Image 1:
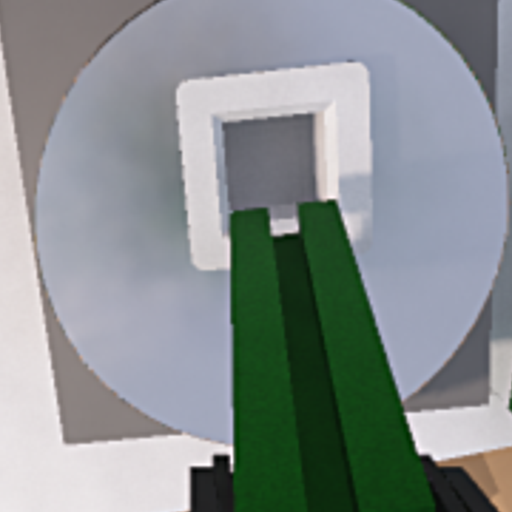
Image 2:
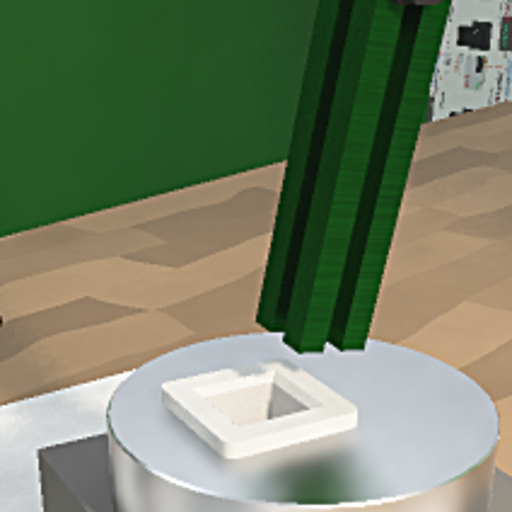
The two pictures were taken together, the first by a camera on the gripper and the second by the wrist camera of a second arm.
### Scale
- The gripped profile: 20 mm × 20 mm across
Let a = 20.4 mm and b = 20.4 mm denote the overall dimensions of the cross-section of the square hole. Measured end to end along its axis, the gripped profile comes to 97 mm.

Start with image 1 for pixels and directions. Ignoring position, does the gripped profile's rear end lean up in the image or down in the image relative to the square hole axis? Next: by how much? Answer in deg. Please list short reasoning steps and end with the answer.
Tip at (286, 255)
50 mm back along its center line: (306, 379)
If it were straight, that would be at (326, 325)
The difference has a component of 56.0 px down in the image
At about 6.6 px/mm, that's 56.0 / 6.6 = 8.5 mm
Its rear end leans asin(8.5 / 50) = 10° that way, so its tip points up in the image
So: down, 10°
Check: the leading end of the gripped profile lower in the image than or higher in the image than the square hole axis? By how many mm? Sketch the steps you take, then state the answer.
Tip at (286, 255), square hole at (277, 170)
Gap along the axis ≈ 13.9 mm
Pushed straight in, it lands at (279, 241)
Its miss has a component of 71.7 px down in the image
Scale that way ≈ 5.0 px/mm
Offset = 71.7 / 5.0 = 14.3 mm
So: lower, 14.3 mm
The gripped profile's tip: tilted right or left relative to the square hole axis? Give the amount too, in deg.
right, 3°
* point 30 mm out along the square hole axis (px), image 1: (295, 190)
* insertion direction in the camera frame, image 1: [0.00, -0.37, 0.93]
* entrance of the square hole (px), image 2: (257, 397)
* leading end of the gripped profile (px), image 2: (309, 335)
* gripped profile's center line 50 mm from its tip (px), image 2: (355, 130)
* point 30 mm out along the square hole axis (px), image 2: (259, 281)
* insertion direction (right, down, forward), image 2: [-0.01, 0.87, 0.49]
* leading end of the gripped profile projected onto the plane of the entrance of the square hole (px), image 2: (307, 386)
